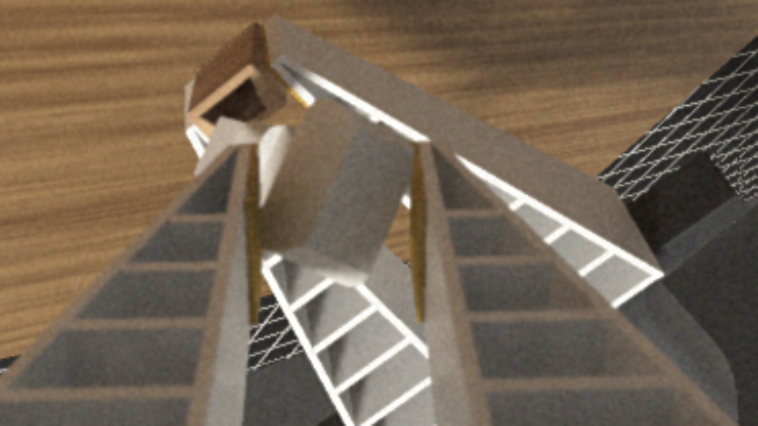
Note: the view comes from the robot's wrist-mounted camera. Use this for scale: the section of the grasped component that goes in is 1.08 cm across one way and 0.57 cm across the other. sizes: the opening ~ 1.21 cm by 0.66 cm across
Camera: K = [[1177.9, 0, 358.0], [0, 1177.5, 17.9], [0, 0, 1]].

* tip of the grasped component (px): (220, 151)
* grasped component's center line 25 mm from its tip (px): (268, 168)
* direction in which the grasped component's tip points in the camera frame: [-0.40, 0.00, 0.91]
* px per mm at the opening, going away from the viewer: 5.0
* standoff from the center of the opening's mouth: 12.3 mm
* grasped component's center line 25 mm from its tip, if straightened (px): (209, 223)
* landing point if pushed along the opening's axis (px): (224, 121)

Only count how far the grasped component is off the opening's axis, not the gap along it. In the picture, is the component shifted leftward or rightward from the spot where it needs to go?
It's shifted leftward.

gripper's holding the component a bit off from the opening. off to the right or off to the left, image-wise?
to the left

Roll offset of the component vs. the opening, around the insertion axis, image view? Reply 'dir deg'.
ccw 19

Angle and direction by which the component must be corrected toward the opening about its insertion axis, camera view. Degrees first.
19° clockwise

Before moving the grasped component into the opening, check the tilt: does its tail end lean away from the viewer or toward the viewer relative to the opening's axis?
toward

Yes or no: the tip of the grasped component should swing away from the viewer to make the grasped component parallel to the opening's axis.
no

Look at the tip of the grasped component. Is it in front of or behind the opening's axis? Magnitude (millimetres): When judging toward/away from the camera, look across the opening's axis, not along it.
2.7 mm behind

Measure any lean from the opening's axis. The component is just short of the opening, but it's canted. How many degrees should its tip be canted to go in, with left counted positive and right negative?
-18°

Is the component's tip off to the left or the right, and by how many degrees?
The left, 18°
